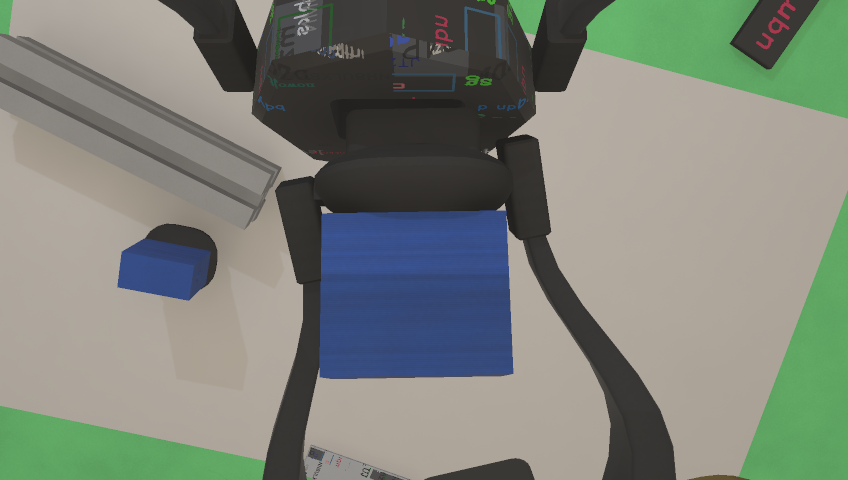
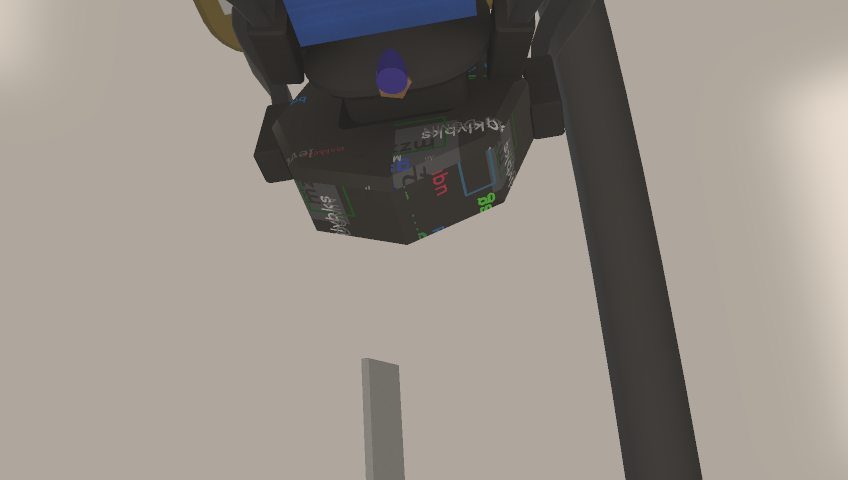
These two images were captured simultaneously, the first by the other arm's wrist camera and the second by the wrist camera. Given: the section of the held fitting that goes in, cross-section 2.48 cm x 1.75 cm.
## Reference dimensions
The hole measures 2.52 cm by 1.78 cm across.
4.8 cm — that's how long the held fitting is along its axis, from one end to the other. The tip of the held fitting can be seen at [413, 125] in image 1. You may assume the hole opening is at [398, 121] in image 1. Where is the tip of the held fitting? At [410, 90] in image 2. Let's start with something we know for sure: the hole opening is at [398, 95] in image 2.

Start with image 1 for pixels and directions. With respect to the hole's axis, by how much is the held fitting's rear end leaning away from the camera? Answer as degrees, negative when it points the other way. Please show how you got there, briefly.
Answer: If it were straight, the held fitting would be seen about 64° from end-on
It's seen about 68° from end-on
Its rear end leans 68 - 64 = 4° farther from the camera, so its tip points closer to the camera
=> 4

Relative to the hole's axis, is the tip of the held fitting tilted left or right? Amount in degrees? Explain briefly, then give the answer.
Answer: Tip at [413, 125]
30 mm back along its center line: [415, 276]
If it were straight, that would be at [412, 274]
The difference has a component of 3.1 px right
At about 5.41 px/mm, that's 3.1 / 5.41 = 0.6 mm
Its rear end leans asin(0.6 / 30) = 1° that way, so its tip points left
=> 1° left

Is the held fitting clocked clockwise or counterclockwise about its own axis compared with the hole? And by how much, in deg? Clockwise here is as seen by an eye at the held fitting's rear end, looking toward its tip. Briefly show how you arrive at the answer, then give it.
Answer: Across its tip, its midline runs from [352, 126] to [473, 124]
Matched to the hole, that would run from [352, 126] to [473, 124]
So it's rolled about 0°
=> 0°
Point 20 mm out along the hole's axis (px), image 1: [397, 217]
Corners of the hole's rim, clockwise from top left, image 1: [328, 99], [465, 99], [460, 140], [339, 140]
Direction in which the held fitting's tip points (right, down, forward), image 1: [-0.02, -0.98, 0.22]
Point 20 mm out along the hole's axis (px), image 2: [373, 8]
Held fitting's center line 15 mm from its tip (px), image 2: [394, 27]
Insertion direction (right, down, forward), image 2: [0.21, 0.69, 0.69]
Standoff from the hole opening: 0.9 mm
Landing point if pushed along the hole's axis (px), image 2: [411, 93]
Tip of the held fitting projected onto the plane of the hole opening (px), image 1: [413, 121]
